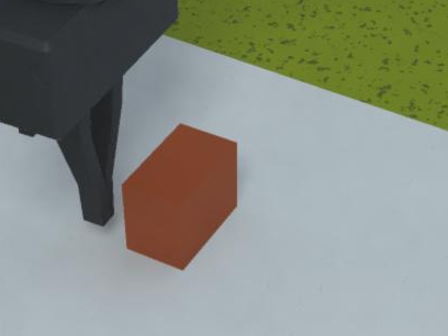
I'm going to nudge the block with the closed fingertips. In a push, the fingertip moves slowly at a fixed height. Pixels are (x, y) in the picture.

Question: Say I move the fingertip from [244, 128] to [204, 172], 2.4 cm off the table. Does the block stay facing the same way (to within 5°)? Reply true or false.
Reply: true
